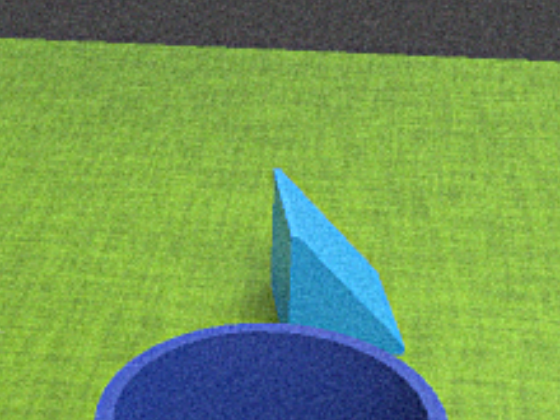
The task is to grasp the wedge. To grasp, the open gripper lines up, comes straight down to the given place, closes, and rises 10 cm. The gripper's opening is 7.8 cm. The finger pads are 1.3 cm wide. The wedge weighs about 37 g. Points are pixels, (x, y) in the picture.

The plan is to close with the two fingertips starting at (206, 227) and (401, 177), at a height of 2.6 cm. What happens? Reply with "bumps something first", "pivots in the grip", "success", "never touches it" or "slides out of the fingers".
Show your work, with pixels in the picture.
Way in: clear.
The fingers overlap it by 1.7 cm from their tips.
They meet a corner or a slope.
That's too steep for friction to hold.
Answer: slides out of the fingers
